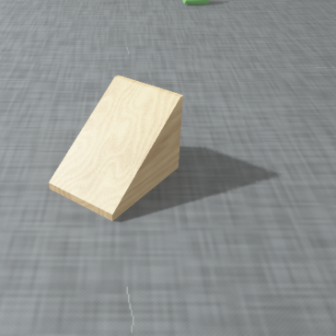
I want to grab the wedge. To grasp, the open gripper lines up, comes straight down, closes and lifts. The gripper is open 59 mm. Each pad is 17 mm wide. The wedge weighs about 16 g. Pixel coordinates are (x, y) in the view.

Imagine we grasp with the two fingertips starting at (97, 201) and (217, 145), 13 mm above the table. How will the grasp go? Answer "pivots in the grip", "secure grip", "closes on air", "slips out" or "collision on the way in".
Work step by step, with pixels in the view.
Way in: clear.
The fingers overlap it by 13 mm from their tips.
They meet a corner or a slope.
That's too steep for friction to hold.
Answer: slips out
